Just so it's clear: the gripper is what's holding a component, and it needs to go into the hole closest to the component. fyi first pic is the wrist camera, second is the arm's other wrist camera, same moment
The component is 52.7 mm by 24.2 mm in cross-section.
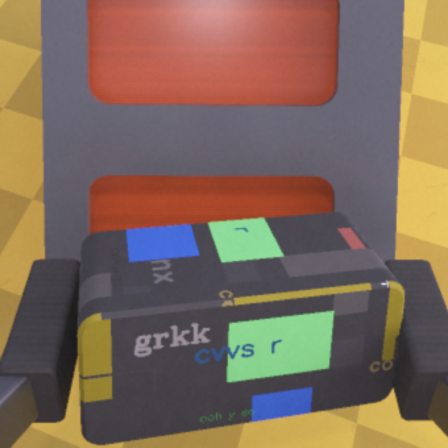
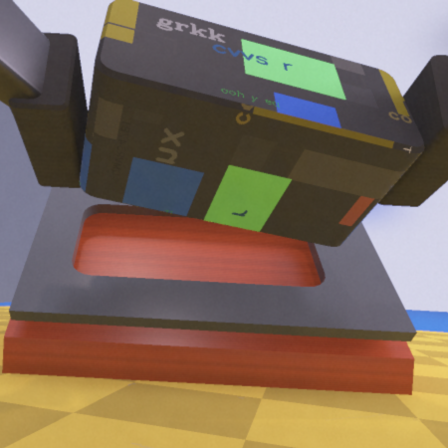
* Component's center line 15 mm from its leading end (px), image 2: (244, 117)
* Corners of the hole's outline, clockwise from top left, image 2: (85, 202), (304, 215), (330, 288), (68, 273)
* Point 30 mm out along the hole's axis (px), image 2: (215, 112)
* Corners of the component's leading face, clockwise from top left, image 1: (84, 234), (346, 212), (337, 309), (87, 339)
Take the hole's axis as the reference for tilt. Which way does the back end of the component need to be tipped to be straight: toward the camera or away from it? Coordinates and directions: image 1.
The back end needs to be tipped toward the camera.
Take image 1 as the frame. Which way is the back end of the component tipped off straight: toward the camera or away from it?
The back end is tipped away from the camera.
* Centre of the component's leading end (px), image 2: (215, 182)
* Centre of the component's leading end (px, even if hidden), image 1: (219, 274)
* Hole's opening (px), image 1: (211, 233)
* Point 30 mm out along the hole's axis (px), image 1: (211, 300)
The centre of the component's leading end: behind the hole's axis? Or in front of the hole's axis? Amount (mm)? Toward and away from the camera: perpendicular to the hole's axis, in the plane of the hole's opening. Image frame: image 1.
2 mm behind
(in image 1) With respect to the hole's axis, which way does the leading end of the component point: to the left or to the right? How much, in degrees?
11 deg left
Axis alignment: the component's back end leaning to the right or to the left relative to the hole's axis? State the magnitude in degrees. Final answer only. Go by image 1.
11 deg right
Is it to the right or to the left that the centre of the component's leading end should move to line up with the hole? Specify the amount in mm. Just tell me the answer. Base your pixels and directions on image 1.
2 mm left
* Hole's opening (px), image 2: (197, 241)
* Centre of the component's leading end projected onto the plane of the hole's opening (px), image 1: (218, 241)
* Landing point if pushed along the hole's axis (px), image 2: (204, 246)
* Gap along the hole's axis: 17 mm
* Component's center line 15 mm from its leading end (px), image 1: (237, 326)
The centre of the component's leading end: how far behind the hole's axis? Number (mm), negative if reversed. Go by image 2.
-1
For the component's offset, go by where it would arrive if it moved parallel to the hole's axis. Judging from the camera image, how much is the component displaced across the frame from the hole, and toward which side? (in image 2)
2 mm toward the right
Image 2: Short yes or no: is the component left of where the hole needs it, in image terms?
No
